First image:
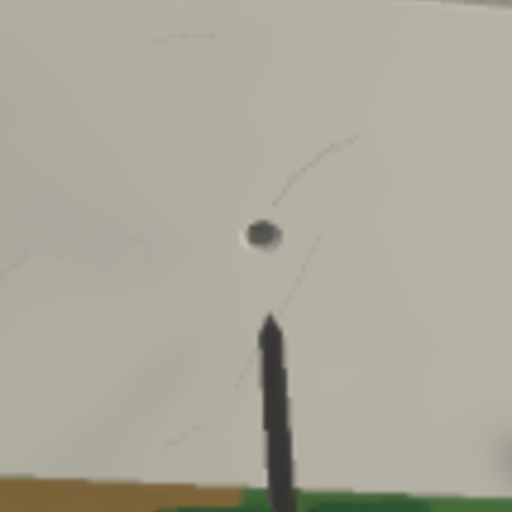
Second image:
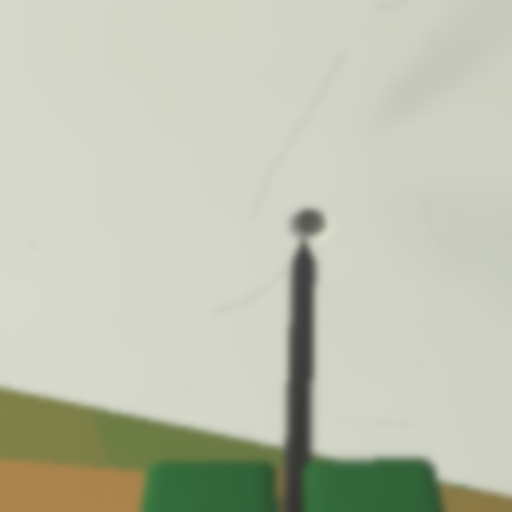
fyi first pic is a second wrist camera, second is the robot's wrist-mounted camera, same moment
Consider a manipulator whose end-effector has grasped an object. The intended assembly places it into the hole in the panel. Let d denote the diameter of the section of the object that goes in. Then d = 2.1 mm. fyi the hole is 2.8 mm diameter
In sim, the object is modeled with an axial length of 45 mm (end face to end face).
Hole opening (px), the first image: [261, 237]
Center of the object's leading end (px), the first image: [269, 313]
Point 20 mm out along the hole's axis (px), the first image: [290, 393]
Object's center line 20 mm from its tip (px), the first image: [280, 473]
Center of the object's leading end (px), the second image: [304, 239]
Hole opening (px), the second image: [310, 225]
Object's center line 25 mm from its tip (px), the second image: [298, 452]
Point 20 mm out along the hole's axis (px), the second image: [287, 371]
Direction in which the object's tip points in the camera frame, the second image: [0.04, -0.66, 0.75]
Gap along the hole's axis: 6.5 mm
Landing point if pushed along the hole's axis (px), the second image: [311, 194]
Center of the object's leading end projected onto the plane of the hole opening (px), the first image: [260, 265]
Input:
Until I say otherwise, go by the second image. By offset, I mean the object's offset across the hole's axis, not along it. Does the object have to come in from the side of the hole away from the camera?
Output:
No
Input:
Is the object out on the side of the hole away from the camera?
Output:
No
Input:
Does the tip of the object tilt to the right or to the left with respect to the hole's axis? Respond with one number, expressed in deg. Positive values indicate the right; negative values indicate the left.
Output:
-5
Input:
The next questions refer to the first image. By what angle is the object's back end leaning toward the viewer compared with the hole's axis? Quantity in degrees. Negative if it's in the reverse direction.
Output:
4
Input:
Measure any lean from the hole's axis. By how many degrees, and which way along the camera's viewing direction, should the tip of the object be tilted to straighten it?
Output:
4° toward the camera
